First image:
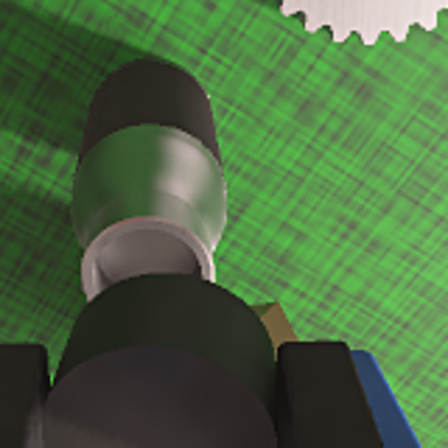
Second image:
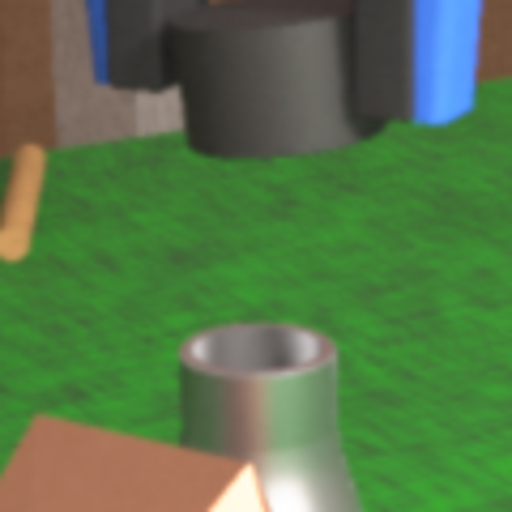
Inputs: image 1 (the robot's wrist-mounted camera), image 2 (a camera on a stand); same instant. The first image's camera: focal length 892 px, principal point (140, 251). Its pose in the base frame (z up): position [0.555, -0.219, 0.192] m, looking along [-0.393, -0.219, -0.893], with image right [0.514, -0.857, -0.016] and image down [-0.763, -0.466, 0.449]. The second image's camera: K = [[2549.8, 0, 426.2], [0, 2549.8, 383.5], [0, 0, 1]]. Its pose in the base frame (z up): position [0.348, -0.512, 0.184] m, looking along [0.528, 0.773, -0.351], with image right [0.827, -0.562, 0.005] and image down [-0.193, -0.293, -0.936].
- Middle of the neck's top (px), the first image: (147, 278)
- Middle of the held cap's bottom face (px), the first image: (170, 363)
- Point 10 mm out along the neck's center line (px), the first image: (146, 313)
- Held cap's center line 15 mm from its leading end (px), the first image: (156, 444)
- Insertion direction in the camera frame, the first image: [0.02, -0.45, 0.89]
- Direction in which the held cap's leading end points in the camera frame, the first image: [0.12, -0.45, 0.88]
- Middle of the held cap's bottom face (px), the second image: (287, 135)
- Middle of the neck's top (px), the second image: (257, 348)
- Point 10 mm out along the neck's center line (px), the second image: (256, 272)
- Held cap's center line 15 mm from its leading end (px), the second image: (273, 14)
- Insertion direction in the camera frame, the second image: [-0.01, 0.94, 0.35]
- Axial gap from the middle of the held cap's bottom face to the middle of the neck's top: 27.2 mm
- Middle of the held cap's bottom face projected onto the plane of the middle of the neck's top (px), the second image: (290, 343)
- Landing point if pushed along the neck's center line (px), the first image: (167, 259)
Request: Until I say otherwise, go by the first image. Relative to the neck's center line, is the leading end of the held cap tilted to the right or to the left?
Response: Right
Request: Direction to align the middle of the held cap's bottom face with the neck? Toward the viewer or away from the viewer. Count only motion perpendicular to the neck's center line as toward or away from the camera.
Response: Away
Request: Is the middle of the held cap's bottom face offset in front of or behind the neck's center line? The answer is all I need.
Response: In front
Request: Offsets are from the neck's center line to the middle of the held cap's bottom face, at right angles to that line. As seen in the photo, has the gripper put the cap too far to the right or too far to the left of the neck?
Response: It has put it too far to the right.
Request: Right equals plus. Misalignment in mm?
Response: 3.0 mm
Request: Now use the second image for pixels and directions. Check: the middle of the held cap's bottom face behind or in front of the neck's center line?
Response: Behind
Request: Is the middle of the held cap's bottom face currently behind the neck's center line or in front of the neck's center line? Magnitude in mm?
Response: Behind, 1.4 mm
